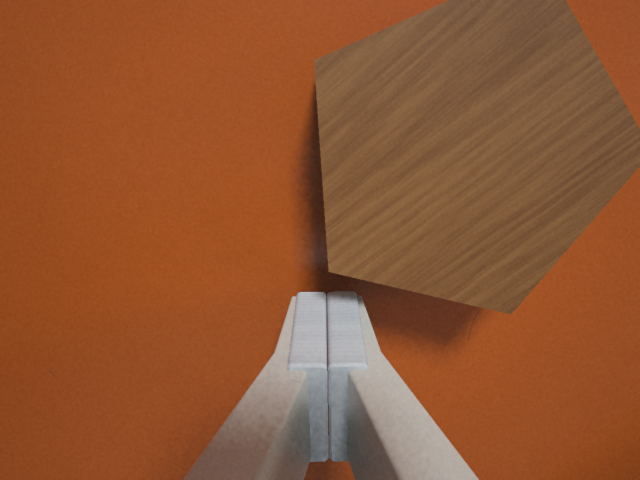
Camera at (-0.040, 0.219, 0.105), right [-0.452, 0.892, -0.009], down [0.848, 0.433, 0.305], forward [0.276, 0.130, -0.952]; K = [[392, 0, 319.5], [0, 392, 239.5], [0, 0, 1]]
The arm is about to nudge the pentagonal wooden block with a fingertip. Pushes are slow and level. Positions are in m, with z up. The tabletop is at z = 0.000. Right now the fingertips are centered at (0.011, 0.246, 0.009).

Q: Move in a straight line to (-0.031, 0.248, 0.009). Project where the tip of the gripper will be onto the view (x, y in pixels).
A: (410, 204)

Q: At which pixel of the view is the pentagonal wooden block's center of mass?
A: (450, 158)

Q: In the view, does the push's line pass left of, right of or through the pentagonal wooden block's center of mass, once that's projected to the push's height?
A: Through it

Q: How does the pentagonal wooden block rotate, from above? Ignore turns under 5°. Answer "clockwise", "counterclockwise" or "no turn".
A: no turn
